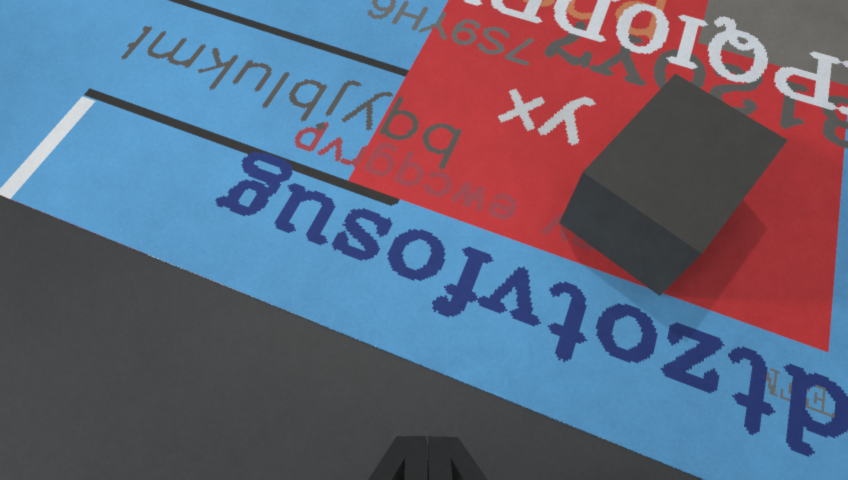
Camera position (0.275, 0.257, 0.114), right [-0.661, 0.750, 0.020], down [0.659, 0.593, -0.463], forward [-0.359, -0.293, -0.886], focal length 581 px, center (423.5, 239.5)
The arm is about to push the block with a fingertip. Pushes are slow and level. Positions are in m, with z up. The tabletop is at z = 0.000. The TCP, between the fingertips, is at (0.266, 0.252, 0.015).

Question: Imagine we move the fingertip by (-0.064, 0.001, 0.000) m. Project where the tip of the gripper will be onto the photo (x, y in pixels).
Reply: (639, 217)

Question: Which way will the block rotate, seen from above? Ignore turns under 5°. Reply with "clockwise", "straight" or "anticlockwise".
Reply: straight
